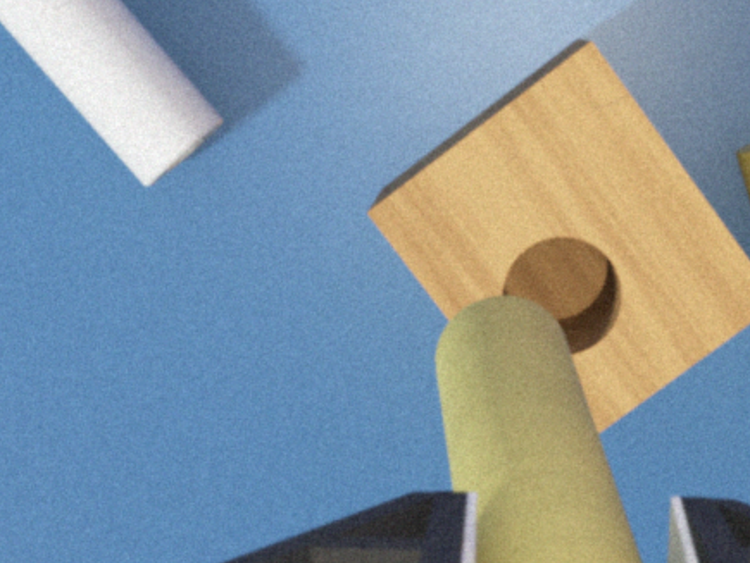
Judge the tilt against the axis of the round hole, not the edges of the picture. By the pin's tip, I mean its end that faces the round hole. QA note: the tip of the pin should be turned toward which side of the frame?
Right

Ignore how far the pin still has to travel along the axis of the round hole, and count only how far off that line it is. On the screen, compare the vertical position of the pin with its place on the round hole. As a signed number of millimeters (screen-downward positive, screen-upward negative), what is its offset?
+1.9 mm

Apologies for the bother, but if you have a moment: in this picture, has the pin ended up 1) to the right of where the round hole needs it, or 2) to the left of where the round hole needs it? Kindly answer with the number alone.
2

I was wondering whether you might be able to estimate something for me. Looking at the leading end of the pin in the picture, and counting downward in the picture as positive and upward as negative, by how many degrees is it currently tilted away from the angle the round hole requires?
-10°

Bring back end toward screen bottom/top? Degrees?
Toward screen top, 10°
